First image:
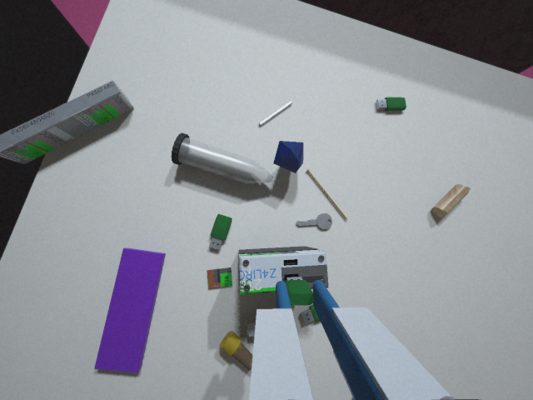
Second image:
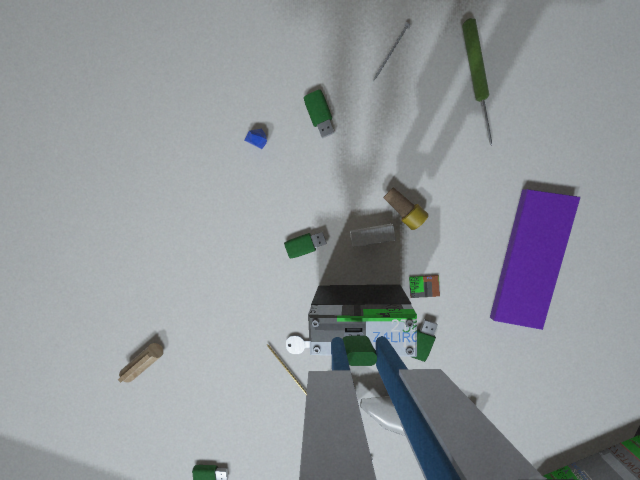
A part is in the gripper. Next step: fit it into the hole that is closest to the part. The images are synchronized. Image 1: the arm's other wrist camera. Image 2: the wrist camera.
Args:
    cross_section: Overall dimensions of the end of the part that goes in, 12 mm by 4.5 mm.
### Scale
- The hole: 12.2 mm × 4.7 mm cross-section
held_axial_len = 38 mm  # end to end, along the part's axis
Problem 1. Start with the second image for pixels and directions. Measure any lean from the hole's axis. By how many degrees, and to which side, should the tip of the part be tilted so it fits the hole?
7° to the right

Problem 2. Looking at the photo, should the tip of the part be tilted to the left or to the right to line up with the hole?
To the right.

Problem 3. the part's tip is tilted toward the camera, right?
no

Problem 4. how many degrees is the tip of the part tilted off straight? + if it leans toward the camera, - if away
-8°
